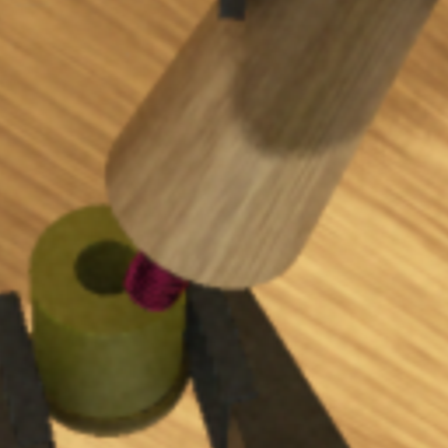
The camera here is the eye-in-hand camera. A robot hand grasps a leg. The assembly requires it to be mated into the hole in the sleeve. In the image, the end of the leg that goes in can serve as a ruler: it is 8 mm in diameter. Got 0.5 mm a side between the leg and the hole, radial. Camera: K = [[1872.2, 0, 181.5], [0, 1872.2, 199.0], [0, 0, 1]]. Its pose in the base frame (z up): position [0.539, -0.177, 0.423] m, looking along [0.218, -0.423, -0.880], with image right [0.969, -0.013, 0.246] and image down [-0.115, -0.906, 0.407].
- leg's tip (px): (150, 287)
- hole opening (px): (107, 267)
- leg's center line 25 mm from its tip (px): (219, 177)
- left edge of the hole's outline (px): (74, 267)
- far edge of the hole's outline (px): (108, 239)
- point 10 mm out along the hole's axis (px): (107, 224)
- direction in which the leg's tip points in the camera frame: [-0.35, 0.57, 0.75]
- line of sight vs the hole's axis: 34°
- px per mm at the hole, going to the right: 7.5
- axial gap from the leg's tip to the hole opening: 0.36 cm
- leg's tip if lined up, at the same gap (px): (107, 252)
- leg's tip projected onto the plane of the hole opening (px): (150, 302)
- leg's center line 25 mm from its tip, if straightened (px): (155, 173)
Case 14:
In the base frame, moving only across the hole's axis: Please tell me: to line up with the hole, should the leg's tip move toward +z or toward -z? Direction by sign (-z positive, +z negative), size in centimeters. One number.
+0.60
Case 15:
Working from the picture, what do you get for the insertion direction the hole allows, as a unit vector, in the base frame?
[0.08, -0.88, -0.48]
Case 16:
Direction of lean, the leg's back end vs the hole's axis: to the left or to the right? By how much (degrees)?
18° right
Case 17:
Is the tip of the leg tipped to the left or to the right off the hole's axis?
left
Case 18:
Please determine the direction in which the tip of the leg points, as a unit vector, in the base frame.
[-0.24, -0.83, -0.51]
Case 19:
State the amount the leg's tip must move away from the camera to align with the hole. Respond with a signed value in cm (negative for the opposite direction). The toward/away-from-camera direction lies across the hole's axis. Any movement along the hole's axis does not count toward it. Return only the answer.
+0.55
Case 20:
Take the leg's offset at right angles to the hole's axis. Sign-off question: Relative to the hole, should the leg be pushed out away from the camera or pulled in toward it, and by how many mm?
Out away from the camera, 5.5 mm
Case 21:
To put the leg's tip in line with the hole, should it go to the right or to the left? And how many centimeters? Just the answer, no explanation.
0.58 cm left
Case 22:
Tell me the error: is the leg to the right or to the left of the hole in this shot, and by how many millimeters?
To the right, 5.8 millimeters
